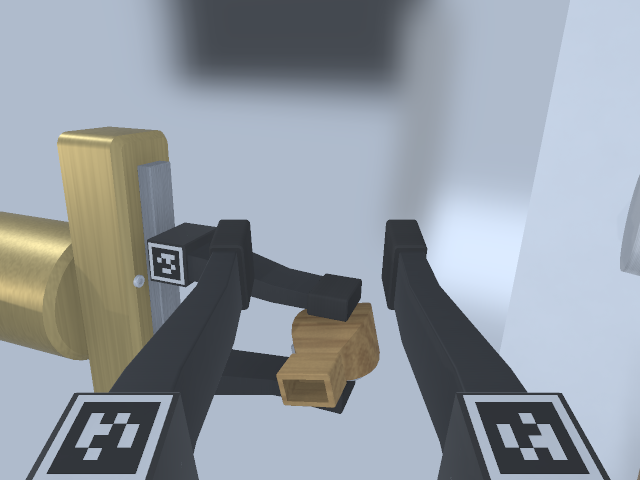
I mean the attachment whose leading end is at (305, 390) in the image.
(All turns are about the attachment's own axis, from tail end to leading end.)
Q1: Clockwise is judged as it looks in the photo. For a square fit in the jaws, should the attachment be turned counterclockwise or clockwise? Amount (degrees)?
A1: Clockwise, 14°
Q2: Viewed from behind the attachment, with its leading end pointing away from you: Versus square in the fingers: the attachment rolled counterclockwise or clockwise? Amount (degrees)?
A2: Clockwise, 14°
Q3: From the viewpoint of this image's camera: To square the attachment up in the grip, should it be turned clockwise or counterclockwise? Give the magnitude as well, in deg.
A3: Clockwise, 14°
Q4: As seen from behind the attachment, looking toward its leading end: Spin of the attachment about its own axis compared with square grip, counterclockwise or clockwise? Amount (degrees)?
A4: Clockwise, 14°
